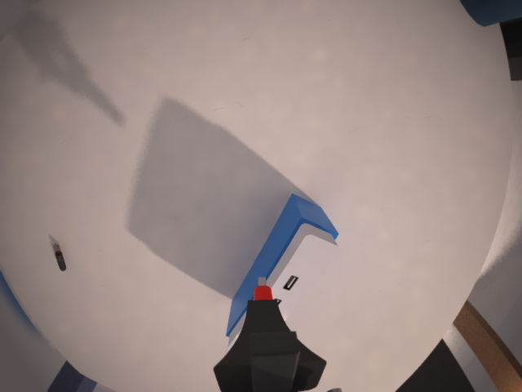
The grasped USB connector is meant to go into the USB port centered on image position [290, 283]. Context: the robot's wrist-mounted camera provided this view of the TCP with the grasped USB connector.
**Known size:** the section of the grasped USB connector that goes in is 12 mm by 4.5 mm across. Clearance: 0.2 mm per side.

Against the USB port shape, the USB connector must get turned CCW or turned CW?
CW
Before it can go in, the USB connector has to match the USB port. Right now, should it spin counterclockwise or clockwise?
clockwise
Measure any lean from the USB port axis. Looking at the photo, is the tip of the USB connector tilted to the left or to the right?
To the left.
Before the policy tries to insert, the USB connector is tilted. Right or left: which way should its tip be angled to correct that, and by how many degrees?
Right, 4 degrees
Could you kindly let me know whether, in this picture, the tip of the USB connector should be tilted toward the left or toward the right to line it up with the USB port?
The tip should be tilted toward the right.
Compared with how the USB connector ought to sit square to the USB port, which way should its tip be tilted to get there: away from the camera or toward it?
Toward it
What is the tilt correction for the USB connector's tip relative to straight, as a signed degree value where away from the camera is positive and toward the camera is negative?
-7°
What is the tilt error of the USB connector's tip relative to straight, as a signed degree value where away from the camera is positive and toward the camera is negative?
+7°
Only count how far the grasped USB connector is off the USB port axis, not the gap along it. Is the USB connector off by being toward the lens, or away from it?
Toward the lens, 9.4 mm.
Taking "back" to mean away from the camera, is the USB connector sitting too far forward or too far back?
too far forward
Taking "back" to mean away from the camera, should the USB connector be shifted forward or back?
back
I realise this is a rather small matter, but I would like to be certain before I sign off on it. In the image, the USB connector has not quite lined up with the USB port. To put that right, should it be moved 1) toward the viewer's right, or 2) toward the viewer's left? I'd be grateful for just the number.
1
